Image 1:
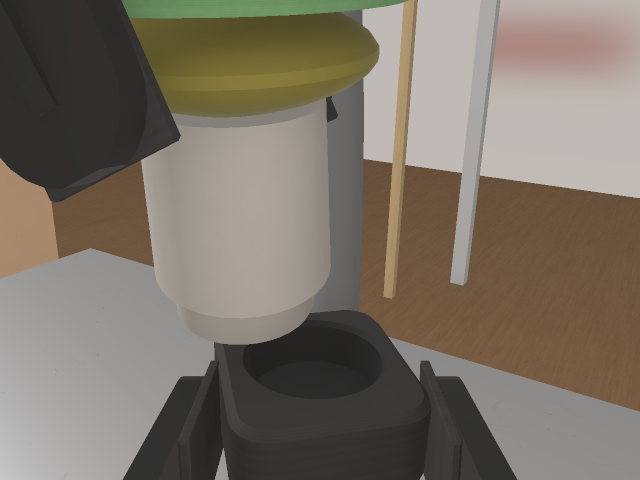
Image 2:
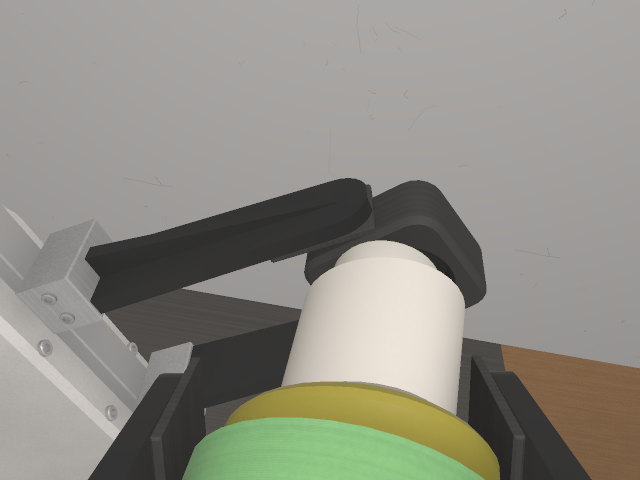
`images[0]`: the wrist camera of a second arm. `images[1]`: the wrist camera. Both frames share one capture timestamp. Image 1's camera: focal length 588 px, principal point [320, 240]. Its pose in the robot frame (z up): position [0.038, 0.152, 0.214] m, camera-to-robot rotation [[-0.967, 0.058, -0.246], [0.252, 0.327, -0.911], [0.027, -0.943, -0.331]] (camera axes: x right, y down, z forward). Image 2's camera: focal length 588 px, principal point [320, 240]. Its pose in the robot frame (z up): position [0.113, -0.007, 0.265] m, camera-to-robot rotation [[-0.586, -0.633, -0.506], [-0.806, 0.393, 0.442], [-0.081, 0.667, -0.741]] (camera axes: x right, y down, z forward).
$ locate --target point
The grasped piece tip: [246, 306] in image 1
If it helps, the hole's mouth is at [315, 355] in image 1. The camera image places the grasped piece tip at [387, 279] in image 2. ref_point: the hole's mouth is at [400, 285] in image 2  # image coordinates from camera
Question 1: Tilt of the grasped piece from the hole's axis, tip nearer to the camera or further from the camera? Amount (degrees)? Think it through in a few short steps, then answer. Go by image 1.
If it were straight, the grasped piece would be seen about 63° from end-on
It's seen about 57° from end-on
Its rear end leans 63 - 57 = 6° nearer to the camera, so its tip points further from the camera
Answer: Further, 6°
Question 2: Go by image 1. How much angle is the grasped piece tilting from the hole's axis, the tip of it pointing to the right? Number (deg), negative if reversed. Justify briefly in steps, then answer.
Tip at [246, 306]
50 mm back along its center line: [227, 41]
If it were straight, that would be at [243, 39]
The difference has a component of 13.7 px to the left
At about 6.16 px/mm, that's 13.7 / 6.16 = 2.2 mm
Its rear end leans asin(2.2 / 50) = 3° that way, so its tip points to the right
Answer: +3
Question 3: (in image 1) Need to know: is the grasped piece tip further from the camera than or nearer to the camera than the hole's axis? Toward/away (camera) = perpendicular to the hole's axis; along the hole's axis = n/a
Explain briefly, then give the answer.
Image 1: tip at [246, 306], hole at [315, 355]
Image 2: tip at [387, 279], hole at [400, 285]
Let g be the gap along the axis, d the offset away from image 1's camera, and s the offset to the right in image 1
s ≈ -13.8 mm
In image 1 it looks 9.1 mm out along the axis: 0.85 g + 0.53 d + 0.04 s = 9.1
In image 2 it looks -3.2 mm across the axis (right is positive): 0.94 d + 0.34 s = -3.2
Solving: g = 10.4 mm, d = 1.6 mm
Answer: Further
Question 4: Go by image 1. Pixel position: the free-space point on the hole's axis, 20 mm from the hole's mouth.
[318, 264]
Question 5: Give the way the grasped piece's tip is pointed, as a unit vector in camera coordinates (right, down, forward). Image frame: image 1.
[0.01, 0.89, 0.45]
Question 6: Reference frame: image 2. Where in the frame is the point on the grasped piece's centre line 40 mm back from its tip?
[360, 424]
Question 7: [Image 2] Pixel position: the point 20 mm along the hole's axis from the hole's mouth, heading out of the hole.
[400, 345]
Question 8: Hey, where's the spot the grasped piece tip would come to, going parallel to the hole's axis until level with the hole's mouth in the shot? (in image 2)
[388, 249]
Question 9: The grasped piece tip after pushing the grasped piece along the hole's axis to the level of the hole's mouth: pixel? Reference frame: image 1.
[247, 351]
